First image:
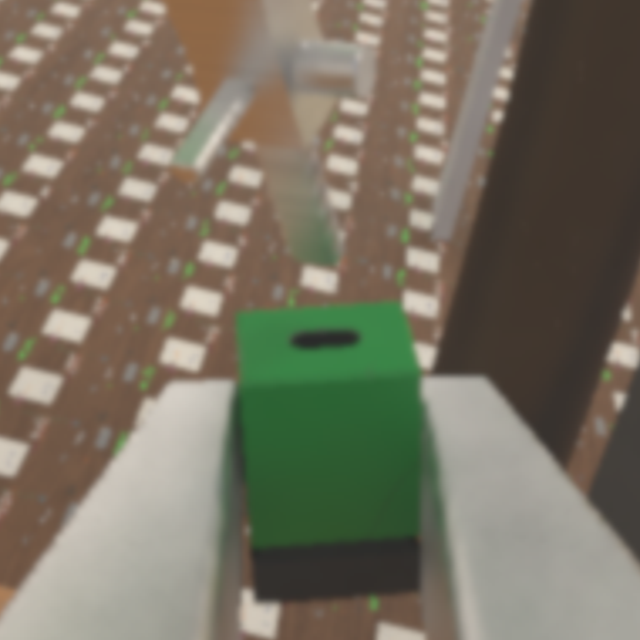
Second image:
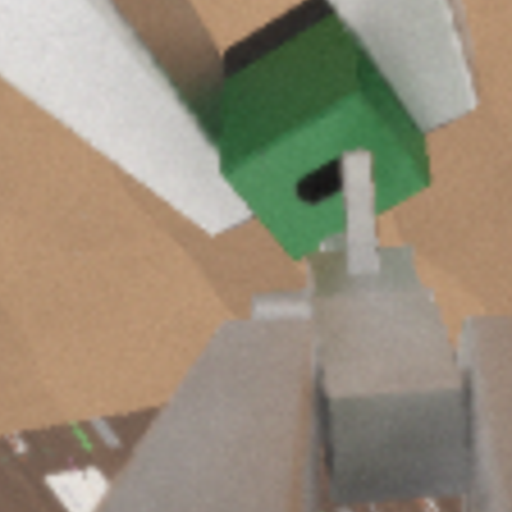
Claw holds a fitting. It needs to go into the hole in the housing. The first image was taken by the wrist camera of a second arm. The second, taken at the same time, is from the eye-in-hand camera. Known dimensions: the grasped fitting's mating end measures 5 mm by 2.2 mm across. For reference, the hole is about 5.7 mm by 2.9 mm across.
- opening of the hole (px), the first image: (325, 338)
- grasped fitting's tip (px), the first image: (317, 256)
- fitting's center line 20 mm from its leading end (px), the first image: (258, 61)
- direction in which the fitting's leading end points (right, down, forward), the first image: [0.23, 0.68, 0.70]
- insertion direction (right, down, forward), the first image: [0.04, 0.88, 0.48]
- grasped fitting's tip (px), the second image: (349, 243)
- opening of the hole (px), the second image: (326, 181)
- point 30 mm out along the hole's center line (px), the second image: (336, 403)
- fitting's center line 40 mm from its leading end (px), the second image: (387, 395)
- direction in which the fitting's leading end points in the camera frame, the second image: [-0.05, -0.23, 0.97]
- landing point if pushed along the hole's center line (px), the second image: (347, 204)
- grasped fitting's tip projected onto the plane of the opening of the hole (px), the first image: (319, 320)
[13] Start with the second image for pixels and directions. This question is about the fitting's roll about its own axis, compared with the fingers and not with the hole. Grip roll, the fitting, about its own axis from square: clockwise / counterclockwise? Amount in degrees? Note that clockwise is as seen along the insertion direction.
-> counterclockwise, 2°
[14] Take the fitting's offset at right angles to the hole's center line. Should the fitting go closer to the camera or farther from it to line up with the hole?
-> Closer
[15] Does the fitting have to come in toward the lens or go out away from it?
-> in
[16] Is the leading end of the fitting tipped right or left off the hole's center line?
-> left
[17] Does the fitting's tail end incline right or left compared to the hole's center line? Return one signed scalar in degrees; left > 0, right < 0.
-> -2
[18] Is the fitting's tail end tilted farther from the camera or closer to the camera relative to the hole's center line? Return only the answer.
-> closer
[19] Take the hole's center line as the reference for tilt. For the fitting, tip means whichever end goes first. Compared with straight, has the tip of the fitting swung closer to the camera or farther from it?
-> farther
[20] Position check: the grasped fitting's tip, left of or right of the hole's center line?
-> right
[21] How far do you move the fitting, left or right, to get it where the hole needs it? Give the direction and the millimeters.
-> 1.7 mm left
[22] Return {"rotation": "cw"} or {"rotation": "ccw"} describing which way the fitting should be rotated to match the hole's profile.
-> {"rotation": "ccw"}
